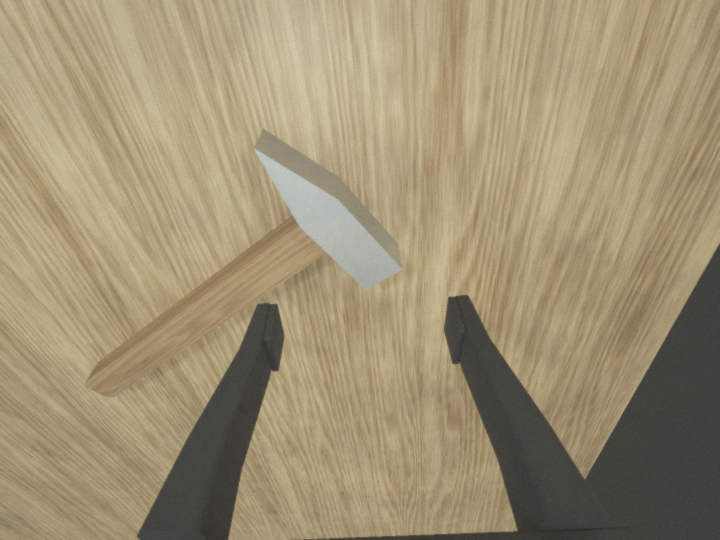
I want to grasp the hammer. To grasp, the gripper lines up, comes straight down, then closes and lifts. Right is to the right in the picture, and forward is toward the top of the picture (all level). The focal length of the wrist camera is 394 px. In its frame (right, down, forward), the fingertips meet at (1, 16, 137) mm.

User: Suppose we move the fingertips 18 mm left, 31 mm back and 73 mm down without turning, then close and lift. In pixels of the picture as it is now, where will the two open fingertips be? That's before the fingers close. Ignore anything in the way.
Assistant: (273, 263) and (379, 258)

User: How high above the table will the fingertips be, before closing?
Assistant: 14 mm

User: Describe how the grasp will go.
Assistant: A finger hits the hammer on the way in.

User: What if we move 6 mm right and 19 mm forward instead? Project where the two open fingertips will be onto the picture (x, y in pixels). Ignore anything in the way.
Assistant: (292, 277) and (471, 270)

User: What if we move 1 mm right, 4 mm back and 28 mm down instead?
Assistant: (293, 277) and (432, 272)

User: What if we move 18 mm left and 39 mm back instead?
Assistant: (249, 388) and (388, 383)

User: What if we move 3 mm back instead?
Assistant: (282, 326) and (444, 319)
